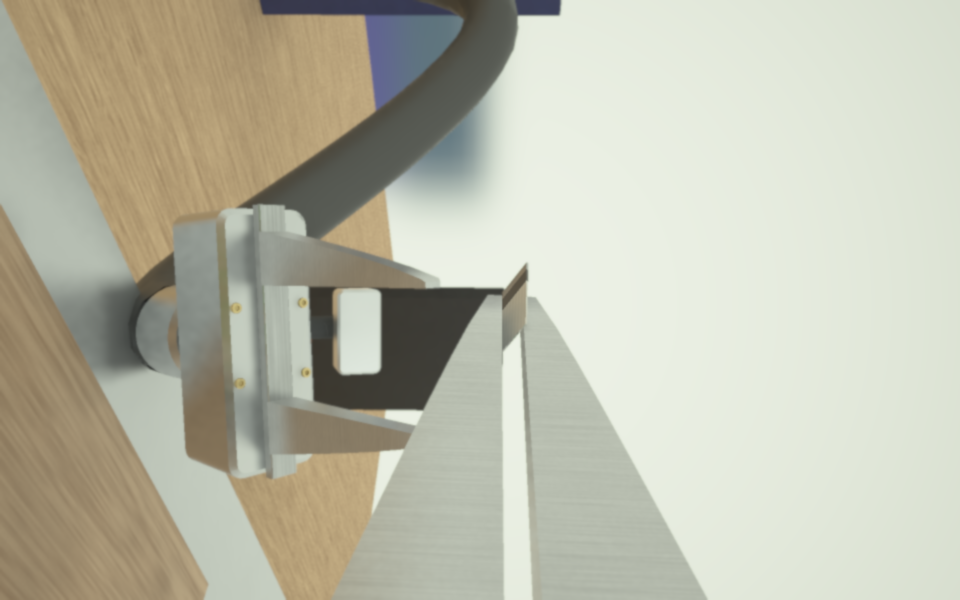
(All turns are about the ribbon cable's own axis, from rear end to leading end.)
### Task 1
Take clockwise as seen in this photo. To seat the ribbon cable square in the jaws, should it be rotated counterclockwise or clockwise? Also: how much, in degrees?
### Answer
Counterclockwise, 31.7°
